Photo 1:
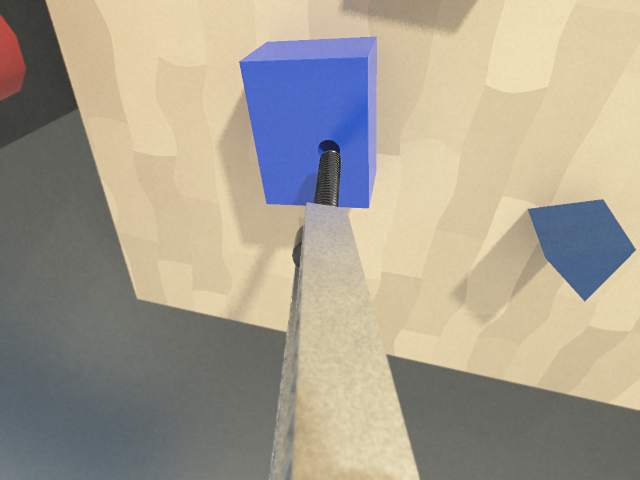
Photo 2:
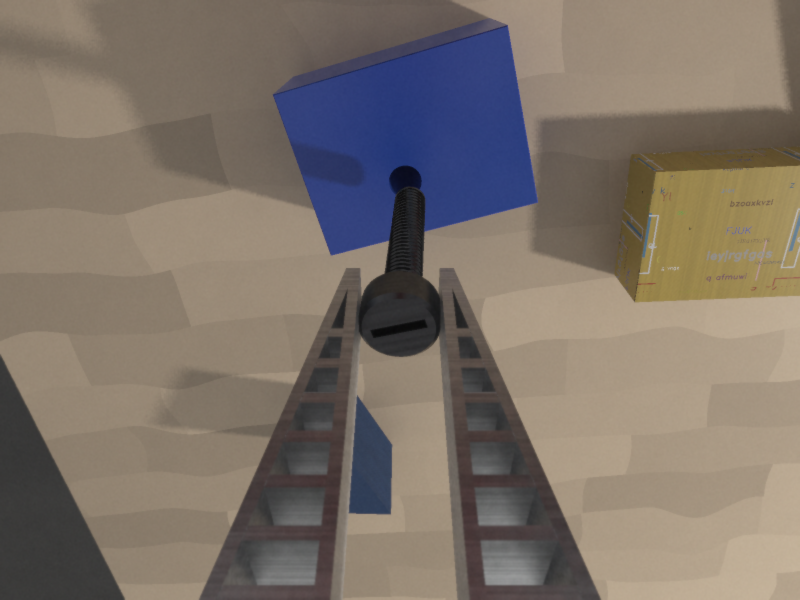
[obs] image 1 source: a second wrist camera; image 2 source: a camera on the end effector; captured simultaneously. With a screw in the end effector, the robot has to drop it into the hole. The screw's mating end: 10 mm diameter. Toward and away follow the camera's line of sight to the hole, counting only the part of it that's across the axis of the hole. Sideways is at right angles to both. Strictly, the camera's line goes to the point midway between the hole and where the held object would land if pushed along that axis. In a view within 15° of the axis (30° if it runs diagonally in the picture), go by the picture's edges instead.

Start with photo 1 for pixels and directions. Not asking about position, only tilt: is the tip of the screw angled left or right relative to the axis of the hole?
Left
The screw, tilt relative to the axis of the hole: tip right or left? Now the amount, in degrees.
Left, 8.5°
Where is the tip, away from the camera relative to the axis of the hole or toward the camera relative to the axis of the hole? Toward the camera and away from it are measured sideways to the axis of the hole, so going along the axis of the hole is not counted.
Toward
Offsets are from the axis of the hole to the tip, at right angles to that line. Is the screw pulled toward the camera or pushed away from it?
pulled
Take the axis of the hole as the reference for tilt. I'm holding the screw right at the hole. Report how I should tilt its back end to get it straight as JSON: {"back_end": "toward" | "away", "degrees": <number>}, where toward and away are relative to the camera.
{"back_end": "toward", "degrees": 1.8}
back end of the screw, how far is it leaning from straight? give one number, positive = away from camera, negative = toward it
+1.8°
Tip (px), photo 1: (330, 159)
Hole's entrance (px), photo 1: (328, 150)
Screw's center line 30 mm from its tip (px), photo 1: (326, 198)
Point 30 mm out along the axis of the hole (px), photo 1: (315, 181)
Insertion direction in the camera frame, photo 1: [0.20, -0.60, 0.77]
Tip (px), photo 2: (410, 199)
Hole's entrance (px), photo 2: (405, 181)
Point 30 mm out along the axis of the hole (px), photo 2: (406, 213)
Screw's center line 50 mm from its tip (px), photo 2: (402, 292)
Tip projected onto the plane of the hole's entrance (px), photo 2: (409, 189)
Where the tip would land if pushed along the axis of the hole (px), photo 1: (334, 149)
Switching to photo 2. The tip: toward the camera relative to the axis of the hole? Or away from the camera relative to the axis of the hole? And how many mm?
Away, 2.7 mm
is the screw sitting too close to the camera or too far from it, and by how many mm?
too far from the camera, 2.7 mm
